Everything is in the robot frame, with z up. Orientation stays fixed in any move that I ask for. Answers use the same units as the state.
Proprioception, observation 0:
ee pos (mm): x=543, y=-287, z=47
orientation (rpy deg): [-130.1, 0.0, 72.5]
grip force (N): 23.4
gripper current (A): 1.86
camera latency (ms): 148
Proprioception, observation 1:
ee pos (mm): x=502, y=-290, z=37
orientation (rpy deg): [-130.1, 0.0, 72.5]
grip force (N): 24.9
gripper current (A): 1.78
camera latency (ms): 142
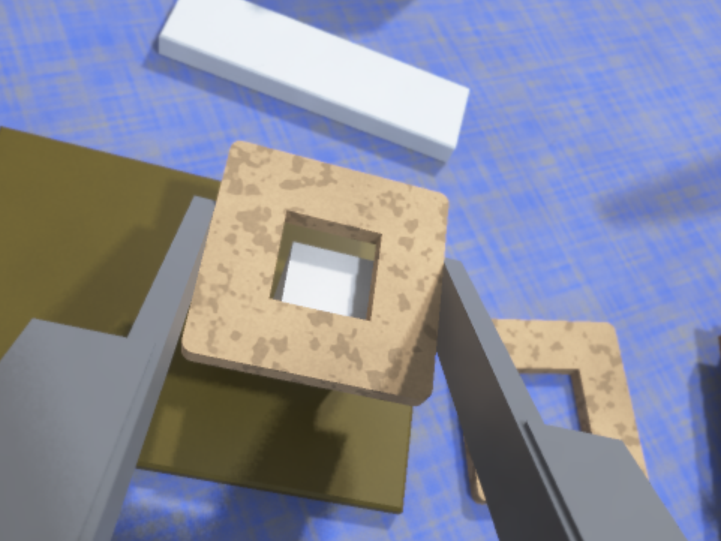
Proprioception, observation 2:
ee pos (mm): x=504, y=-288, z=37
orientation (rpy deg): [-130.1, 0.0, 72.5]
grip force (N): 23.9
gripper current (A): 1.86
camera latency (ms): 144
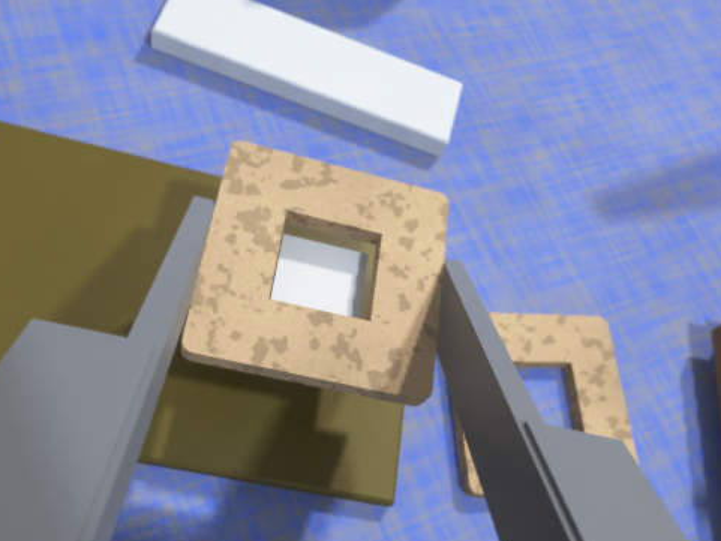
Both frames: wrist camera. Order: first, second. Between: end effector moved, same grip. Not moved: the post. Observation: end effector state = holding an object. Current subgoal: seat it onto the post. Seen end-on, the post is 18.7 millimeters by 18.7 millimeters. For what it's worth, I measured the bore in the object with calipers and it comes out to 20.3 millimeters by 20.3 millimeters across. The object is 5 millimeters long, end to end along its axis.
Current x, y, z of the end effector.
x=504, y=-288, z=37

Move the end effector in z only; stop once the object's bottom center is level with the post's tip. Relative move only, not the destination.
x=0, y=0, z=-3

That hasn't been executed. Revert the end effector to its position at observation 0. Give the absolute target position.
x=543, y=-287, z=47
